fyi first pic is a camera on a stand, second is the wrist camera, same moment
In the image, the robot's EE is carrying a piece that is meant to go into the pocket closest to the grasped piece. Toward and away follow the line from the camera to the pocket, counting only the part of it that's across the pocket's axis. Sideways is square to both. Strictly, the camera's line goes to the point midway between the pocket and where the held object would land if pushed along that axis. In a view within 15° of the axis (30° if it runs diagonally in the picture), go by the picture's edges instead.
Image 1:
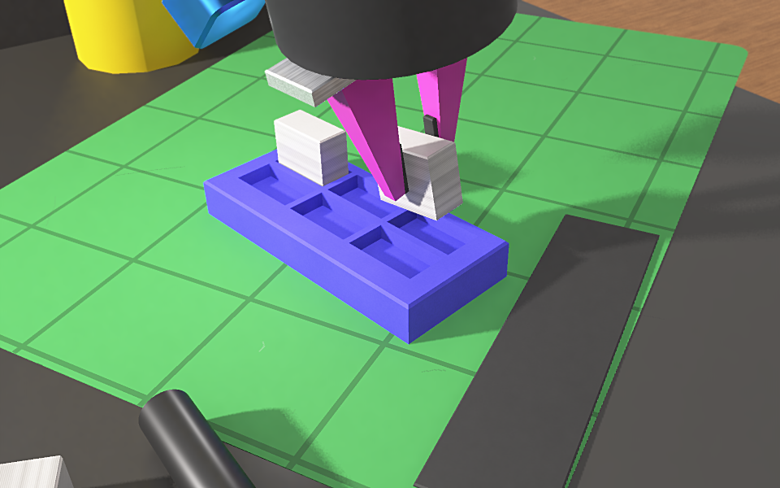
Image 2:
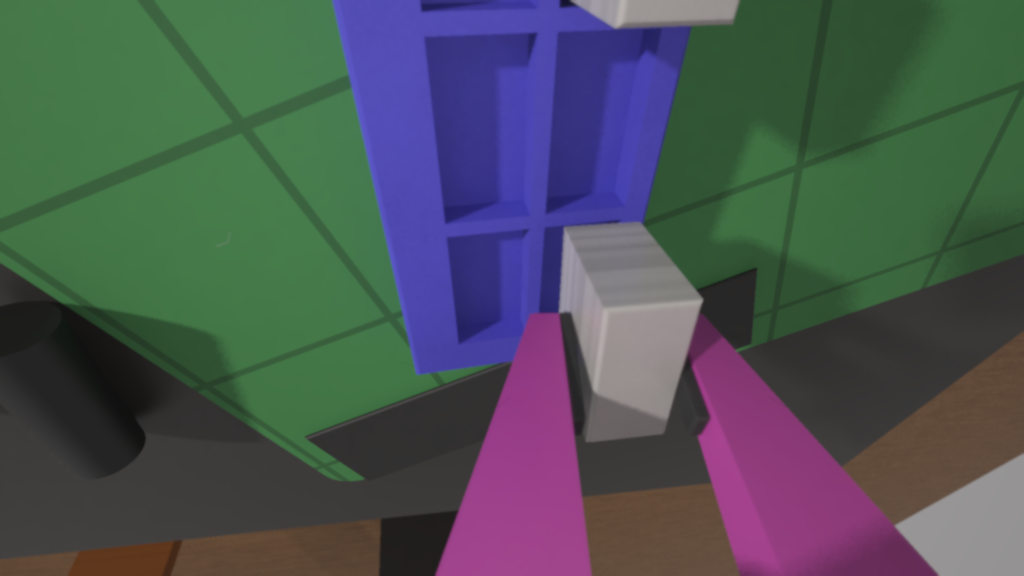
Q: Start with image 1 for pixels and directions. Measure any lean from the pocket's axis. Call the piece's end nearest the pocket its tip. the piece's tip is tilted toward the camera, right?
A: yes
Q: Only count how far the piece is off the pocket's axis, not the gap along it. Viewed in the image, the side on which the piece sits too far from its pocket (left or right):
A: Left
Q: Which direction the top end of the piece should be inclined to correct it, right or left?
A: It should be inclined to the right.
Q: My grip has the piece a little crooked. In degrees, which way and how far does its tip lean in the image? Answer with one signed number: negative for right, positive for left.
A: -8°
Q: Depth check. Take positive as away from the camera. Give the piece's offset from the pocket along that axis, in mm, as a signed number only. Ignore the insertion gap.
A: +5
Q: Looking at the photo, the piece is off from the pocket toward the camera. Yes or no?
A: No
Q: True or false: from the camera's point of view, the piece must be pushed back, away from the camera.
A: False
